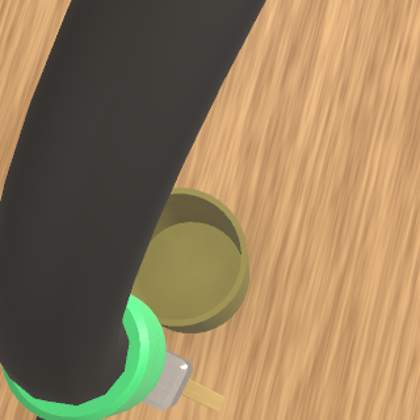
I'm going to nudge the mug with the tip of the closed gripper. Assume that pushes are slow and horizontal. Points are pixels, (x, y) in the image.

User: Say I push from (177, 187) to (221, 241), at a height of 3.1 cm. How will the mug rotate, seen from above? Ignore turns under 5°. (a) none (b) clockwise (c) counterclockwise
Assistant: b
